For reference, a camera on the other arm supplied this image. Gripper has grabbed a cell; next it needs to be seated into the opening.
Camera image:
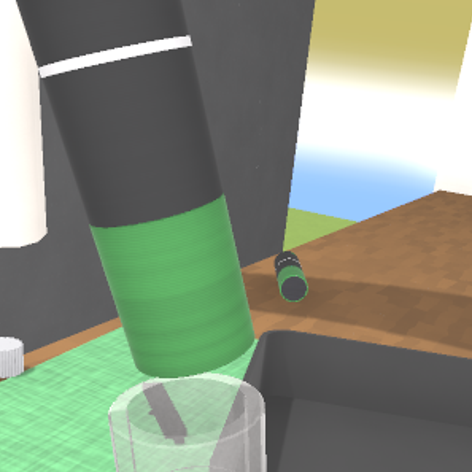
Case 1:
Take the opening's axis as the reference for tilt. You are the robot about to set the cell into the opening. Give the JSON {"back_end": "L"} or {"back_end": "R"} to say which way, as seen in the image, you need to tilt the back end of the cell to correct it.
{"back_end": "R"}
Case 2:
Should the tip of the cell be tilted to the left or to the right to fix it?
The tip should be tilted to the left.
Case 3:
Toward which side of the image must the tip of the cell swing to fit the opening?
Left
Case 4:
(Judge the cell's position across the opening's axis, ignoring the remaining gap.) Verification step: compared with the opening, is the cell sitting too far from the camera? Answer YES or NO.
NO
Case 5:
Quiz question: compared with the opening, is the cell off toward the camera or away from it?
Toward it
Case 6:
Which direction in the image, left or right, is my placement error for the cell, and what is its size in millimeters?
Right, 2.2 mm
